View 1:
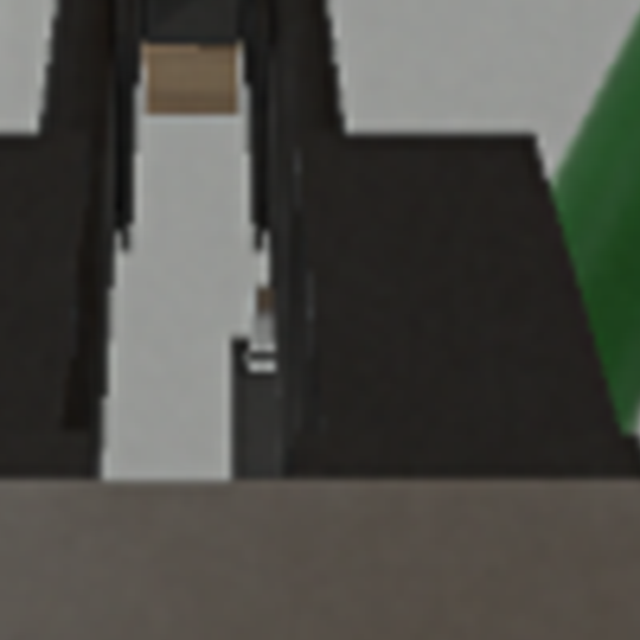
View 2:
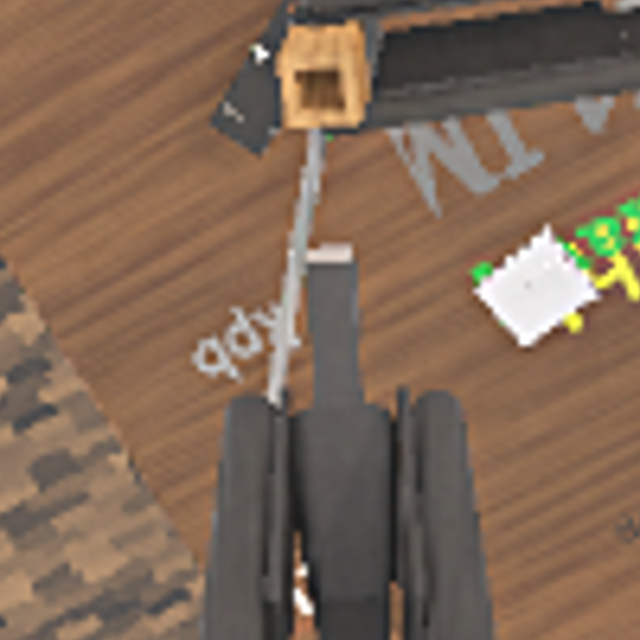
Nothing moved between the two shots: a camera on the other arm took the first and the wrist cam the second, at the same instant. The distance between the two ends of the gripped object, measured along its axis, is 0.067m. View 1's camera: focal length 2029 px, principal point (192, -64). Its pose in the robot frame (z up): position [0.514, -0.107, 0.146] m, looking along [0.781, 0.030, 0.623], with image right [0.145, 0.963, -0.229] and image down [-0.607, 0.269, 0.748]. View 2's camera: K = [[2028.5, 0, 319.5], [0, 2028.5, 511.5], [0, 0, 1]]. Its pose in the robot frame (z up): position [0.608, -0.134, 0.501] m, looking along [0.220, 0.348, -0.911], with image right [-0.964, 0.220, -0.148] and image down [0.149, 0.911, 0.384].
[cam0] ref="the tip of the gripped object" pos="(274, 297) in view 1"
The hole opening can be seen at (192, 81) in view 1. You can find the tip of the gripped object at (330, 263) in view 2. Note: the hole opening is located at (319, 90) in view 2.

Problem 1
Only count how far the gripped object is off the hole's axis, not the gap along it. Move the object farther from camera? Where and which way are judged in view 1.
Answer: Yes
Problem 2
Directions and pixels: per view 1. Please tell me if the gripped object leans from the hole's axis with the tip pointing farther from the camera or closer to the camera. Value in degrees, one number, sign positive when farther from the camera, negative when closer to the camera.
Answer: 9
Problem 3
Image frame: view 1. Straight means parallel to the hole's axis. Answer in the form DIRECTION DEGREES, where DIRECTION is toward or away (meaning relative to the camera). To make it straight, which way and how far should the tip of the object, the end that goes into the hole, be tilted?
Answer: toward 9
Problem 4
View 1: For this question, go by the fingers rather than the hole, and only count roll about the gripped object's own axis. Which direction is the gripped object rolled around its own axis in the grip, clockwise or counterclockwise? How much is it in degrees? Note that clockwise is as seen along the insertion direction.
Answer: Unclear from this view: somewhere between 12° clockwise and 26° counterclockwise. I'd look again from closer, or from another side.
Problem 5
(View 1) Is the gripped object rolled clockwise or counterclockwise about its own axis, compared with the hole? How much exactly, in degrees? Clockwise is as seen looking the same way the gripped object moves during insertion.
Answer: Can't tell exactly from this view: probably between 28° clockwise and 9° counterclockwise. I'd look again from closer, or from another side.
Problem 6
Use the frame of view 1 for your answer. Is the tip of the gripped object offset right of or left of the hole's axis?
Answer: right
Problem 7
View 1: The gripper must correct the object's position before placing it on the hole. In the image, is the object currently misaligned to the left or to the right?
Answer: To the right
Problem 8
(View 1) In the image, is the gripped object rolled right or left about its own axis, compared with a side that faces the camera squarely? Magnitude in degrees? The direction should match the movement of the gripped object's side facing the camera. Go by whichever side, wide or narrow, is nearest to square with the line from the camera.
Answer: Can't tell exactly from this view: somewhere between 3° right and 45° right. A closer look or another angle would help.
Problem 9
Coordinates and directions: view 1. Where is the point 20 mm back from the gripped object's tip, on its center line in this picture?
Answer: (261, 445)
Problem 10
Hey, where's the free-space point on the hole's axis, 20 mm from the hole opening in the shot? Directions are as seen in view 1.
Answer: (193, 228)
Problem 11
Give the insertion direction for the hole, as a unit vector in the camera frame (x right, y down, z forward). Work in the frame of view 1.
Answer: [0.00, -0.77, -0.64]
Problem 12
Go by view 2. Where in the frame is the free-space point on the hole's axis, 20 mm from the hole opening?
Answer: (295, 170)
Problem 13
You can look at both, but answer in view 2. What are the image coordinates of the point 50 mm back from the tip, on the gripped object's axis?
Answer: (346, 518)
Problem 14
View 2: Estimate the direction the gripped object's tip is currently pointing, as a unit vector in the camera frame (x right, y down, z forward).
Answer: [-0.02, -0.54, 0.84]
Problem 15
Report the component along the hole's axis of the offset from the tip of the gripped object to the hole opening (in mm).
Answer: 26 mm
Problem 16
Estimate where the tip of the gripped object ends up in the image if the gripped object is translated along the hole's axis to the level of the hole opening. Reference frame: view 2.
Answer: (358, 153)
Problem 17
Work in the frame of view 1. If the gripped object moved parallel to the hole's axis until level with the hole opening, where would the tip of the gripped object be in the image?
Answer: (281, 110)
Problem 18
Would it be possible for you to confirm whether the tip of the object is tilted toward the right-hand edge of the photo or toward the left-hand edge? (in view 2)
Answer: It is tilted toward the left-hand edge.
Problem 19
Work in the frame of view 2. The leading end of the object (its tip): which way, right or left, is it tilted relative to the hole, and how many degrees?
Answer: Left, 8°
